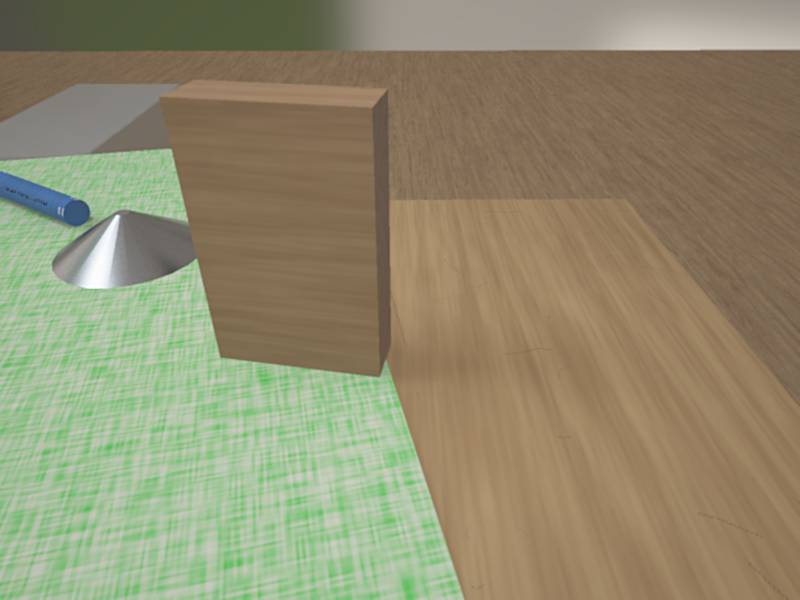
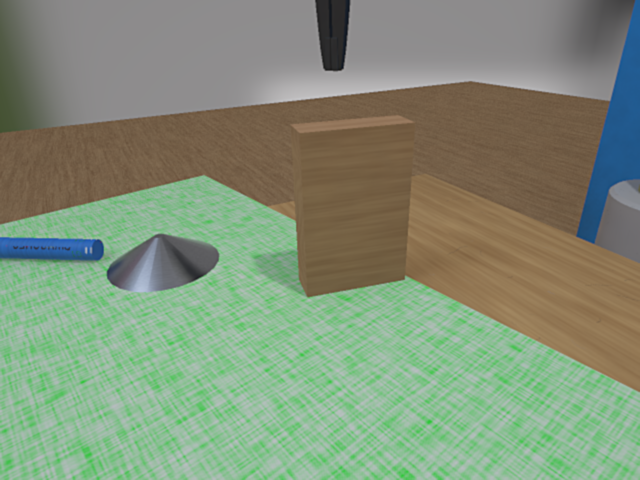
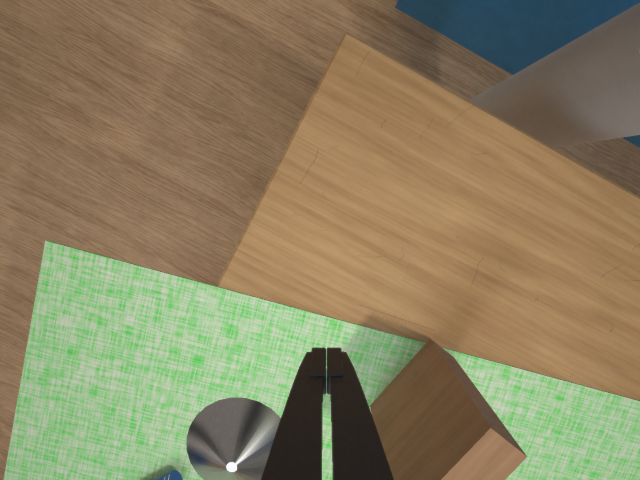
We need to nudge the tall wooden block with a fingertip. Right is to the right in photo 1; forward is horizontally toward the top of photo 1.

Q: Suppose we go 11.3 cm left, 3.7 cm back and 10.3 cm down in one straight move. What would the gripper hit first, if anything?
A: Nothing
